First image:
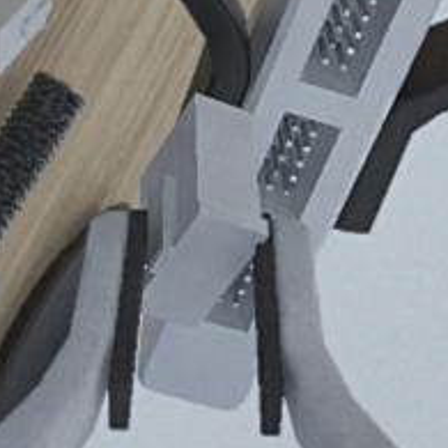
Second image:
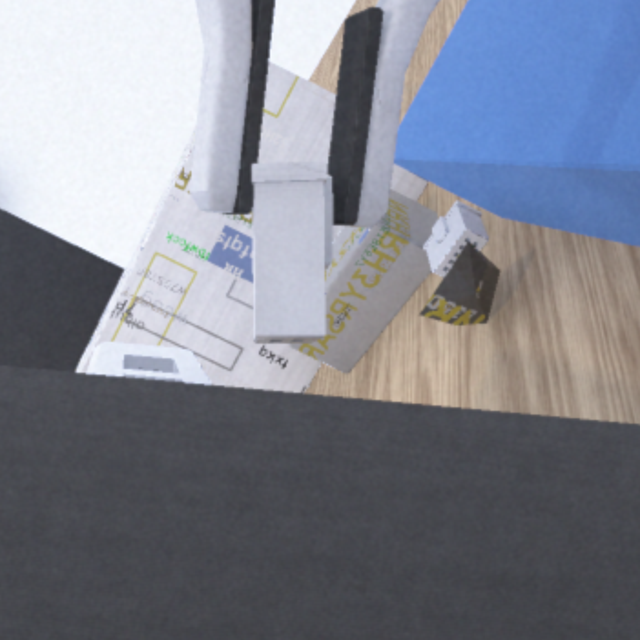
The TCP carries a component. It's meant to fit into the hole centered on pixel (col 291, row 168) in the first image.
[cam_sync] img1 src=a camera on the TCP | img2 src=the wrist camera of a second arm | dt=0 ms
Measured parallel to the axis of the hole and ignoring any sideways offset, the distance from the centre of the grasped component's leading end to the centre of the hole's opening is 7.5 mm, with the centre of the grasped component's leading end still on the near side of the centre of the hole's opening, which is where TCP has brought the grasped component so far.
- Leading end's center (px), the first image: [194, 144]
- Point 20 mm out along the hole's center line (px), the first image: [303, 273]
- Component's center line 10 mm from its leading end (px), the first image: [196, 206]
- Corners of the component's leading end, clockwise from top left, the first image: [195, 91], [251, 111], [194, 193], [140, 175]
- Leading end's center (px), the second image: [286, 341]
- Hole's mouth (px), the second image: [154, 386]
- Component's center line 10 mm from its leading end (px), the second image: [285, 257]
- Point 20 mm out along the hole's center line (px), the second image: [170, 225]
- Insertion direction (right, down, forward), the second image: [-0.09, 0.99, 0.12]
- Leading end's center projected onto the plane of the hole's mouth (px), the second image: [279, 403]
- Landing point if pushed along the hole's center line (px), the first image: [196, 110]

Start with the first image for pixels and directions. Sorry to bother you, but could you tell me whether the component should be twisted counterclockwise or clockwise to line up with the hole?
Counterclockwise

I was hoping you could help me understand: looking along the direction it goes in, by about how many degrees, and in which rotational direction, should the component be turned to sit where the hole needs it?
8° counterclockwise

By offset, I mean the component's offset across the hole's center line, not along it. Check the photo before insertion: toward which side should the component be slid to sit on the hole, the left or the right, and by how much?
The right, 12.3 mm

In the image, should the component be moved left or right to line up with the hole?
Right

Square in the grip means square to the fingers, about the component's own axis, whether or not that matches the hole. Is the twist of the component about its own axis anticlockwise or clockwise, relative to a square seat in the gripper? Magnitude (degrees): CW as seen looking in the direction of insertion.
25 degrees clockwise

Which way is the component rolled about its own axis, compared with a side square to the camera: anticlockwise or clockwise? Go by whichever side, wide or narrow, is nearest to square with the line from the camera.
Clockwise

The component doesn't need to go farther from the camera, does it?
Yes, it does.

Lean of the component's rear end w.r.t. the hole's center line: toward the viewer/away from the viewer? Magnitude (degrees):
10 degrees away

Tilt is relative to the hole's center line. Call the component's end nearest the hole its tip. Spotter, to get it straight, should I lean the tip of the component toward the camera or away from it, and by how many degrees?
Away from the camera, 10°

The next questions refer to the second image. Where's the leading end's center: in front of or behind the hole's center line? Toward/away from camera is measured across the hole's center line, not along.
In front

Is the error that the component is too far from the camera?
No

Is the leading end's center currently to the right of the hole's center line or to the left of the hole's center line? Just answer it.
Right

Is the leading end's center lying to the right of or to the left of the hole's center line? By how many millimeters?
15.3 mm right
